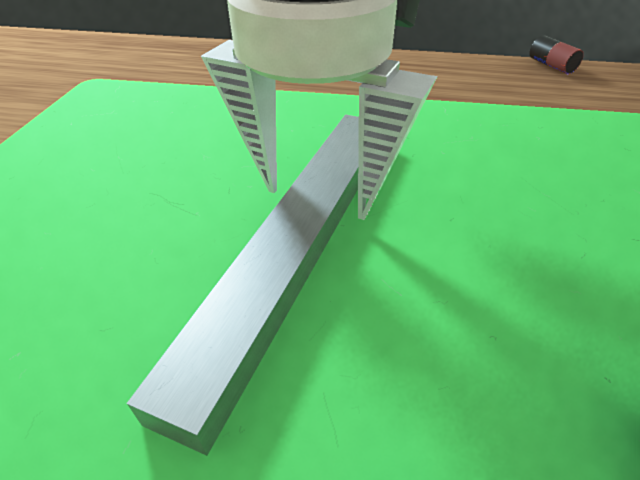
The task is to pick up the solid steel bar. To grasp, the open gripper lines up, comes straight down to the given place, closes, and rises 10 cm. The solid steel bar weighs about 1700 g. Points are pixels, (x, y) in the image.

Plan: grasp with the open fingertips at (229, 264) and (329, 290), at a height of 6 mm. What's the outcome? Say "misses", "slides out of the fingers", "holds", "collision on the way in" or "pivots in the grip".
pivots in the grip
